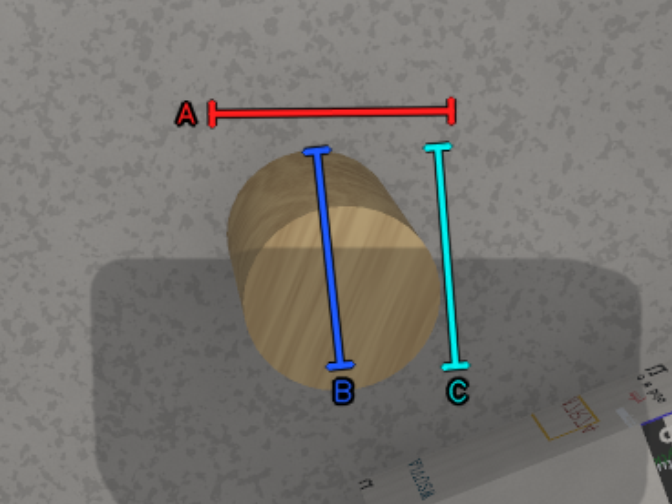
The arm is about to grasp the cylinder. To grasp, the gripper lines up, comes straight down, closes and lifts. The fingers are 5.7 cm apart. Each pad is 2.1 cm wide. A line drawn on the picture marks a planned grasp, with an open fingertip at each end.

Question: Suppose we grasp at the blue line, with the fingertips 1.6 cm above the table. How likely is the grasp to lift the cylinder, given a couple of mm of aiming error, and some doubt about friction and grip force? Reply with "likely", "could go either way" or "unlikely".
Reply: likely
